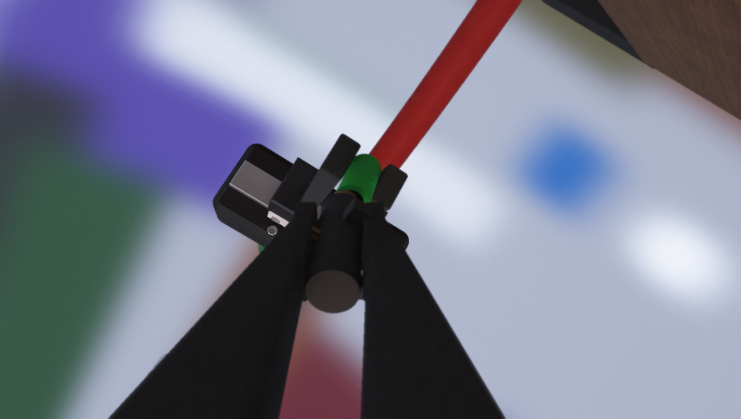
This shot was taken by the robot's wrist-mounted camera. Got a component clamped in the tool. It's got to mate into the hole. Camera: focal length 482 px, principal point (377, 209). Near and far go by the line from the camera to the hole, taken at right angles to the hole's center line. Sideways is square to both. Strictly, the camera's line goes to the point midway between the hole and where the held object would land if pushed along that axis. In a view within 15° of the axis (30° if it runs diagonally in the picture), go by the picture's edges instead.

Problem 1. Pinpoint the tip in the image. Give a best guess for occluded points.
(344, 200)
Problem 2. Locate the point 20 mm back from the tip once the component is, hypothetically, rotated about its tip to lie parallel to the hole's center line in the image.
(327, 237)
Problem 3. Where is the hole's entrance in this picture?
(351, 201)
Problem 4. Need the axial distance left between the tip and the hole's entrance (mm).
1
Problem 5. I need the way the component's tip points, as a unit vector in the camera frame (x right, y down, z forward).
[0.00, -0.48, 0.88]
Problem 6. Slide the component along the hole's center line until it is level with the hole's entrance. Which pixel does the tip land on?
(345, 199)
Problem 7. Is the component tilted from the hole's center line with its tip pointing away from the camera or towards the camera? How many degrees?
4° away
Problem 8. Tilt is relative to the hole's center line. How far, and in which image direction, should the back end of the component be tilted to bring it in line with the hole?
8° to the left
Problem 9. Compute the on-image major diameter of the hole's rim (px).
26
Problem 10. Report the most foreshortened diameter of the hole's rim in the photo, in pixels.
22
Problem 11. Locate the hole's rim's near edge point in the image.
(355, 191)
